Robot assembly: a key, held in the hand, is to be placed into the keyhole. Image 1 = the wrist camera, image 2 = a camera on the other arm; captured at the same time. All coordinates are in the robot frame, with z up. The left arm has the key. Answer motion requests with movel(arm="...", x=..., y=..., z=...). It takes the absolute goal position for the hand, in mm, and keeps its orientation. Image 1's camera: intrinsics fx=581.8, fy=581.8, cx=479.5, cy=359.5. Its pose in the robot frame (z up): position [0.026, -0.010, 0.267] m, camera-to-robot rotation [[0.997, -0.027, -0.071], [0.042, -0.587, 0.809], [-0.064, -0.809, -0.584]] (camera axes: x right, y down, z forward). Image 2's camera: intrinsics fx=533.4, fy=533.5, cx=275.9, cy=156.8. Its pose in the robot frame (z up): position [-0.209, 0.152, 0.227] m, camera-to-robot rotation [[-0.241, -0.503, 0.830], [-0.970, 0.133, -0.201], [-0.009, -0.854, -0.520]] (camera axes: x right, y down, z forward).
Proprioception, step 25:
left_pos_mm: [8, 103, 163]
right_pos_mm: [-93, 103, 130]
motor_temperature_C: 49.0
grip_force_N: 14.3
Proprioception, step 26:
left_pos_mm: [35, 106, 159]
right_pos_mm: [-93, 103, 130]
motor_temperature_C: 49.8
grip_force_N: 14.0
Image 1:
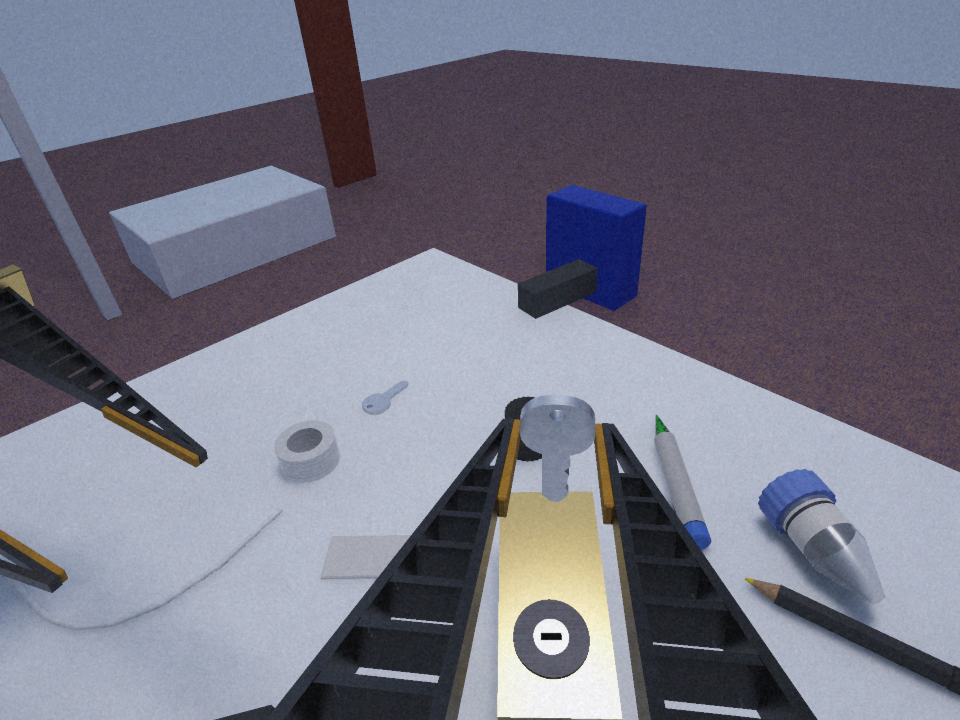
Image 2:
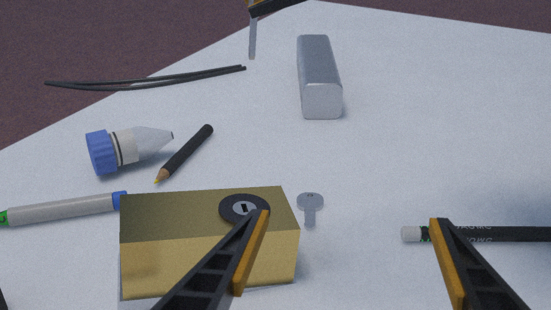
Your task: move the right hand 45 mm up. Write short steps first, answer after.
Now at [-93, 103, 130]
Move by [0, 0, 45]
x: -93 + 0 = -93
y: 103 + 0 = 103
z: 130 + 45 = 175
Answer: movel(arm="right", x=-93, y=103, z=175)
